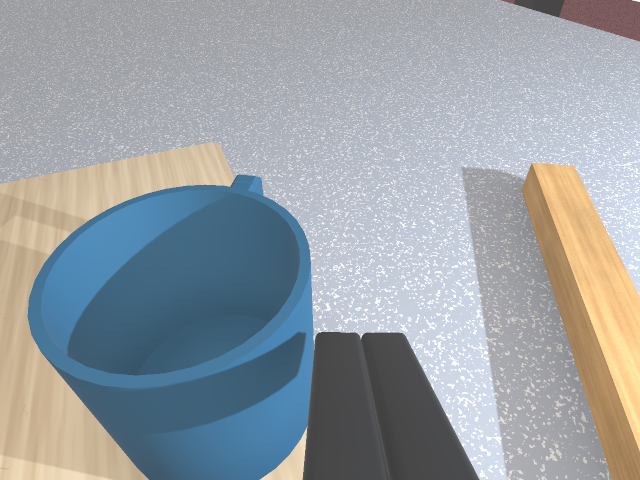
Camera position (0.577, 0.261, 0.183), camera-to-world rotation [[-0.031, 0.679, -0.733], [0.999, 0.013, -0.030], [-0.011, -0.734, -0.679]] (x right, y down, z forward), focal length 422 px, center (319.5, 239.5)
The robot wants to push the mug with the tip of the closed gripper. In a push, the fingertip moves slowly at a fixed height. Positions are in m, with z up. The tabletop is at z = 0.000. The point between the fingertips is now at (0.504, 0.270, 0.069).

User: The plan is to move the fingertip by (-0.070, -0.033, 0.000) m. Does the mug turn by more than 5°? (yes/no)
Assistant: yes
